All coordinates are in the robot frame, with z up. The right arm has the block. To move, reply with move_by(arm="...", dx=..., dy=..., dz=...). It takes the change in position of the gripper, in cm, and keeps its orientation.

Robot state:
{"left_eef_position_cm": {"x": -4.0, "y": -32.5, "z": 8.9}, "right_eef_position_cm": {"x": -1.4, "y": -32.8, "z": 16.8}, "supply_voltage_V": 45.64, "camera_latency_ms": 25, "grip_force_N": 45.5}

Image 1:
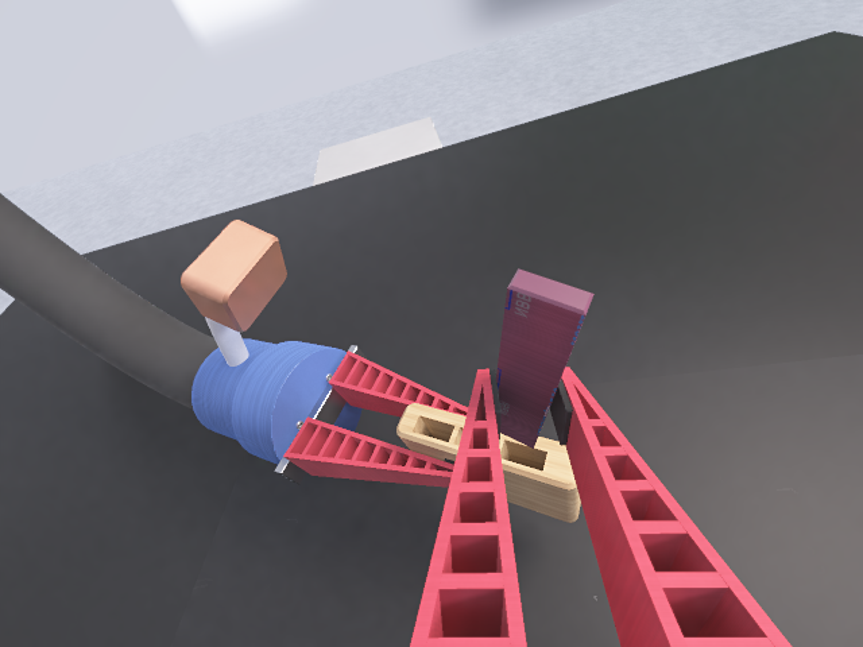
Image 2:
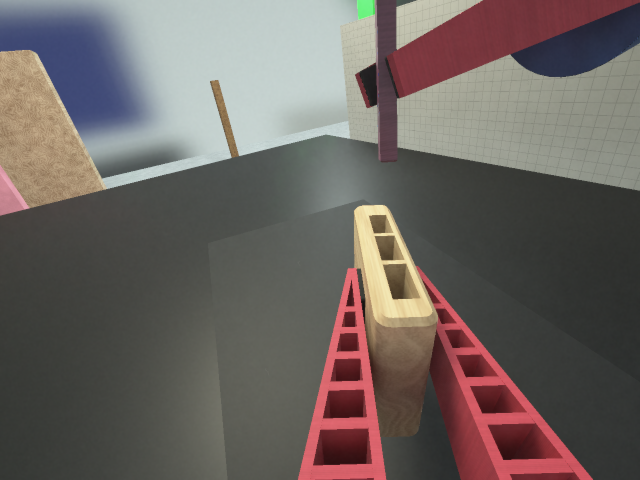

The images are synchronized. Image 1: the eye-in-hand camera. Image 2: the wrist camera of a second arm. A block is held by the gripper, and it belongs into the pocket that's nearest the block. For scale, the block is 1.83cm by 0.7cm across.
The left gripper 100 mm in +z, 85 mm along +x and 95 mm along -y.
move_by(arm="left", dx=8.5, dy=-9.5, dz=10.0)

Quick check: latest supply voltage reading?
45.64 V
